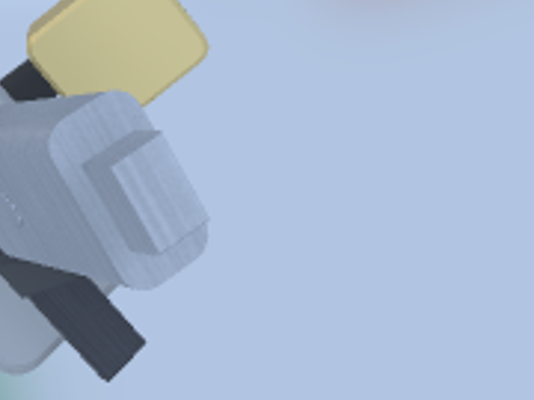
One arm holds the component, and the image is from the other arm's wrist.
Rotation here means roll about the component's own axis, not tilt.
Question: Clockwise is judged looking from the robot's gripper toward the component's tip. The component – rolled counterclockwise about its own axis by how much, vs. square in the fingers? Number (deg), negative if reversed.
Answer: 11
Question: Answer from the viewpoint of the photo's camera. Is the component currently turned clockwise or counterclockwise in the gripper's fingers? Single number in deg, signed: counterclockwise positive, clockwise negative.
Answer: -11
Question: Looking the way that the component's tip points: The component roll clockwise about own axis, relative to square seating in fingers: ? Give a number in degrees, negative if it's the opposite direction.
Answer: -11
